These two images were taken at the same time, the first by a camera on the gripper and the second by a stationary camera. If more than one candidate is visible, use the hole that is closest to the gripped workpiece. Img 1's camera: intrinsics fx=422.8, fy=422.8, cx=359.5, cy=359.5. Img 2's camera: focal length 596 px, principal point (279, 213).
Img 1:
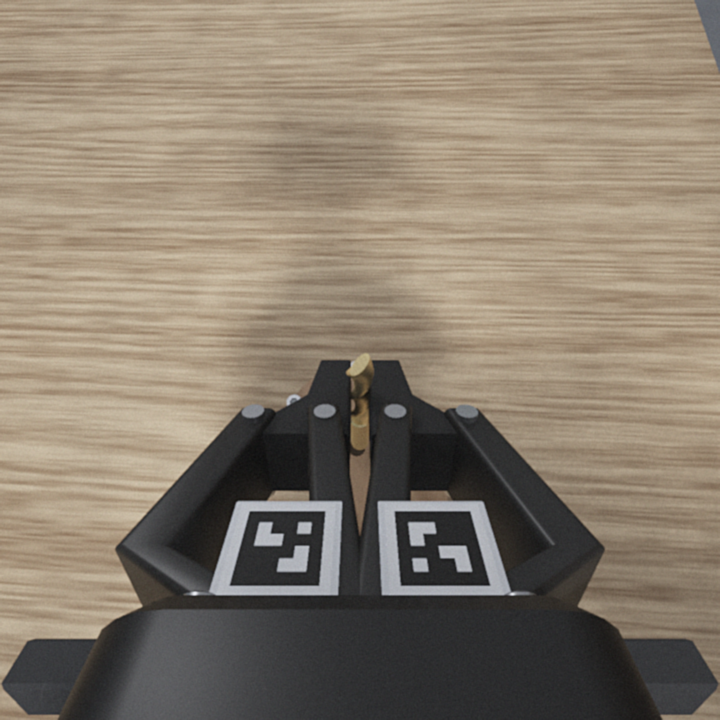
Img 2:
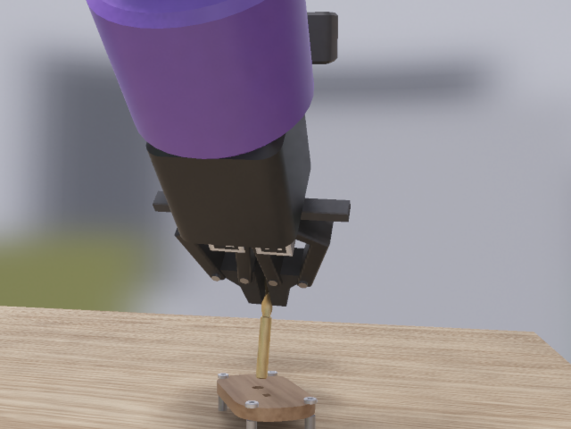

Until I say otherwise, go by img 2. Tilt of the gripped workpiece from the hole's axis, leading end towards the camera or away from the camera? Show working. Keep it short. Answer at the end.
If it were straight, the gripped workpiece would be seen about 78° from end-on
It's seen about 81° from end-on
Its upper end leans 81 - 78 = 3° away from the camera, so its leading end points towards the camera
Answer: towards
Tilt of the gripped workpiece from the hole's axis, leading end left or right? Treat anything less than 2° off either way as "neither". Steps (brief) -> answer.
Leading end at (261, 378)
30 mm back along its center line: (265, 320)
If it were straight, that would be at (262, 320)
The difference has a component of 3.6 px right
At about 1.88 px/mm, that's 3.6 / 1.88 = 1.9 mm
Its upper end leans asin(1.9 / 30) = 4° that way, so its leading end points left
Answer: left
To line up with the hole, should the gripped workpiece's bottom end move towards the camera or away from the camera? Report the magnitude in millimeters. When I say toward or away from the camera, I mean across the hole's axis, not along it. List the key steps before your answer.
Leading end at (261, 378), hole at (258, 387)
Gap along the axis ≈ 4.7 mm
Pushed straight in, it lands at (261, 387)
Its miss has a component of 0.4 px away from the camera
Scale that way ≈ 0.45 px/mm
Offset = 0.4 / 0.45 = 0.9 mm
Answer: towards, 0.9 mm
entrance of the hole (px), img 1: (356, 447)
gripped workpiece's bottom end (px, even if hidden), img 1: (359, 442)
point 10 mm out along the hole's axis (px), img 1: (355, 443)
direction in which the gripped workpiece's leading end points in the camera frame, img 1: [0.00, 0.41, 0.91]
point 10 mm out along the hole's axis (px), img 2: (258, 368)
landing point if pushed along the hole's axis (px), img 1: (360, 444)
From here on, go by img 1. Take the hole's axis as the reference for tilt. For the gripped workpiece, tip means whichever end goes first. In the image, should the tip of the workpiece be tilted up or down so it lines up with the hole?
up
